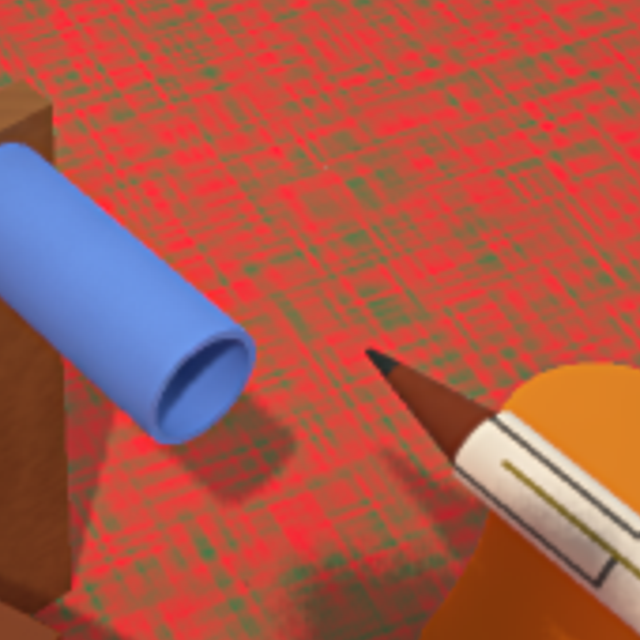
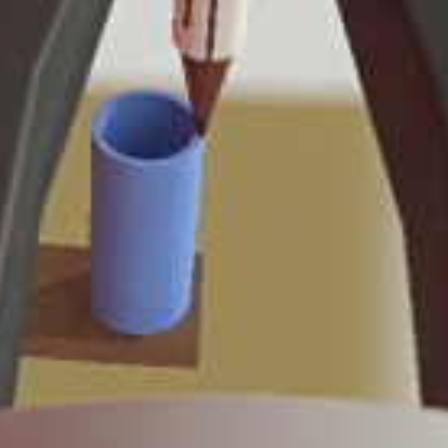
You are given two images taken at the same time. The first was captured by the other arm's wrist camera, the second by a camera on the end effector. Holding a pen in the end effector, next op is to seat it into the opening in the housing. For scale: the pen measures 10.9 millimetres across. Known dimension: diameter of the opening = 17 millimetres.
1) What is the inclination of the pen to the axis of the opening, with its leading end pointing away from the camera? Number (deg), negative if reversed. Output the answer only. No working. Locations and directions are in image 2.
0

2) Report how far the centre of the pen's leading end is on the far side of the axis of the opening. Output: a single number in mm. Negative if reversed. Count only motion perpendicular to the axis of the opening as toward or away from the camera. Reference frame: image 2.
-16.4

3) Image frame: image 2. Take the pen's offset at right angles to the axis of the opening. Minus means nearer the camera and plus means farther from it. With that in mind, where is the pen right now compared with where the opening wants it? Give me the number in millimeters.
-16.4 mm

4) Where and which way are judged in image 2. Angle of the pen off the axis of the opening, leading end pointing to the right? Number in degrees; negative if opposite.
0
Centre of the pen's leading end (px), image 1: (368, 350)
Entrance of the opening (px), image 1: (202, 388)
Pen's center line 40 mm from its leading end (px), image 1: (590, 533)
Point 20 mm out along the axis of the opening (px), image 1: (298, 474)
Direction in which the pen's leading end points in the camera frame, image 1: [-0.60, -0.62, 0.51]
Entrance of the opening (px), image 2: (147, 126)
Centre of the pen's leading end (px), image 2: (200, 136)
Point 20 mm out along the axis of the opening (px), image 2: (151, 43)
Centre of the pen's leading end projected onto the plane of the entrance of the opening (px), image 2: (195, 196)
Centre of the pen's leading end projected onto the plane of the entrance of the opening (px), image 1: (294, 290)

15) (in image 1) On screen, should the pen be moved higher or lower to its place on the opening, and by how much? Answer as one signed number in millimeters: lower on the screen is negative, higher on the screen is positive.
-18.6 mm

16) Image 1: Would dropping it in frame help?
Yes
